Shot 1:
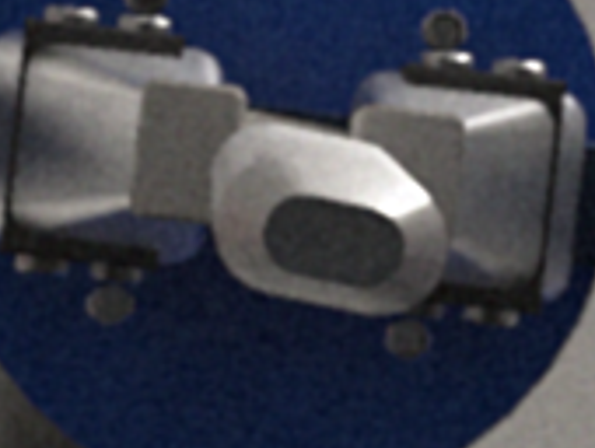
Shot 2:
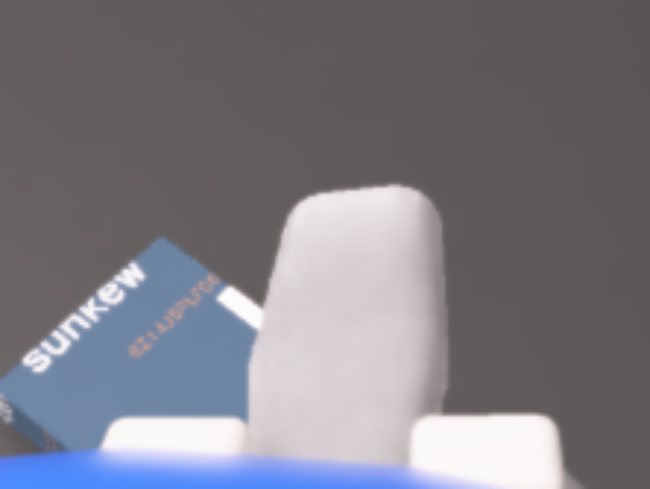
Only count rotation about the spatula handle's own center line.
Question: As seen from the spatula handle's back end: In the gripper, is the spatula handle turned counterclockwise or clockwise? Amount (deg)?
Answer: 5° counterclockwise
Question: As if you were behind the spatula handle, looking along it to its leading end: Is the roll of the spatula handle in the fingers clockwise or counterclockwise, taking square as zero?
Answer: counterclockwise
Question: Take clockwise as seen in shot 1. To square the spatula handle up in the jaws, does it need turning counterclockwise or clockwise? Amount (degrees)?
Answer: 5° counterclockwise
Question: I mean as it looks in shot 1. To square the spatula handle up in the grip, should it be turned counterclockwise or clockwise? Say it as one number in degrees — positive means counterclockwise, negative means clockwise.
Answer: 5
